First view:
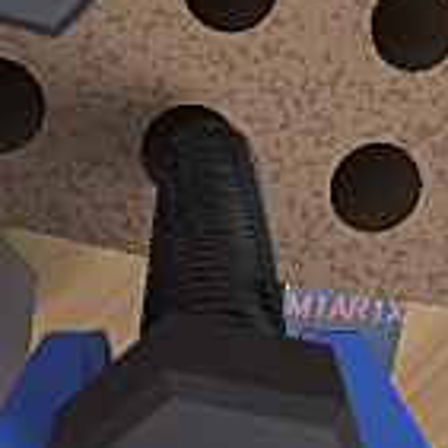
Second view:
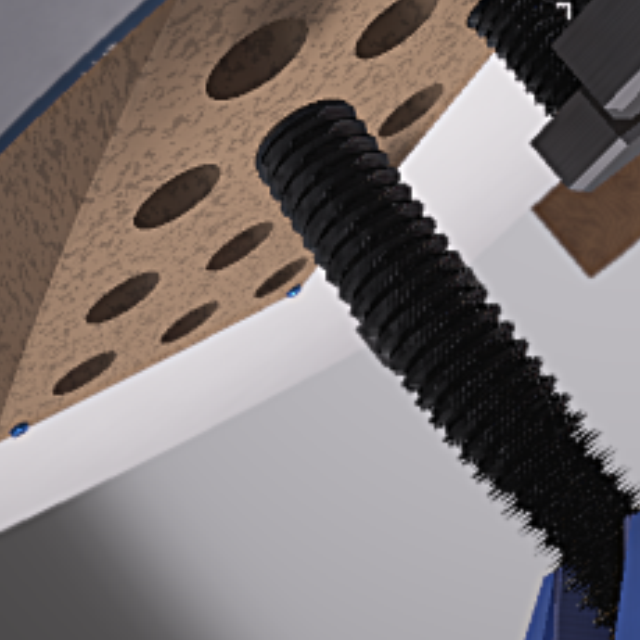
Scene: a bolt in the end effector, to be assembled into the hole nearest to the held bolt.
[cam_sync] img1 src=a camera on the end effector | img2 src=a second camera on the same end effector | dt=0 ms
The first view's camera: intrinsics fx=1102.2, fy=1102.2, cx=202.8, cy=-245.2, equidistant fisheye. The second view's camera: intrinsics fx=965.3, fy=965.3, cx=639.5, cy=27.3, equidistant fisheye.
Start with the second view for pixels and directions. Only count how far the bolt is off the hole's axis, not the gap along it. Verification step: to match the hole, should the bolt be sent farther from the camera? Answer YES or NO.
NO
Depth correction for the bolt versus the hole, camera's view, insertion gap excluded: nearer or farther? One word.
nearer
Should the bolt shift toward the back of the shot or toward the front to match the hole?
Toward the front
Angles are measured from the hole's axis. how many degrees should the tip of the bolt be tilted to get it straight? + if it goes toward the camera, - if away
+9°
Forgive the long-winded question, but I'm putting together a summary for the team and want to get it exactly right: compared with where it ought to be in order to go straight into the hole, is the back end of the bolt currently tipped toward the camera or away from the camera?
Toward
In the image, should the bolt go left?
No
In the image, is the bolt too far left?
Yes
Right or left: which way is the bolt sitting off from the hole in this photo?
left
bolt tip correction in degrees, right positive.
-2
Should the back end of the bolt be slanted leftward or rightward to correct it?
It should be slanted rightward.
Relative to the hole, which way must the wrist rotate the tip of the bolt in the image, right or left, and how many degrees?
Left, 2 degrees
